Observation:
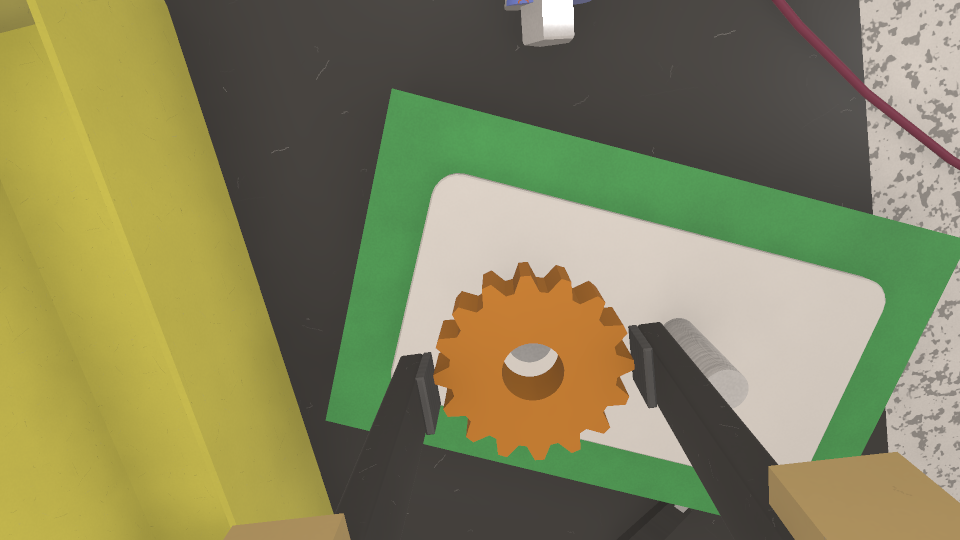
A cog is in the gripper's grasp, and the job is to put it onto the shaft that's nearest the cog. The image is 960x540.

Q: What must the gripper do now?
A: It's lined up and straight, so slide it straight on.
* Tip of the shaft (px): [529, 341]
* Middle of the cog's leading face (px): [529, 350]
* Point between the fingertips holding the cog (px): [532, 365]
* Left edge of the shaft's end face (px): [507, 344]
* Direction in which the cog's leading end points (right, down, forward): [0.04, -0.26, 0.96]
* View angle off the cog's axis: 23°
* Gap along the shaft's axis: 7.8 mm
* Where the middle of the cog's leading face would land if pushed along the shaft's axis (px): [528, 340]
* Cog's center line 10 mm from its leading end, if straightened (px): [532, 365]
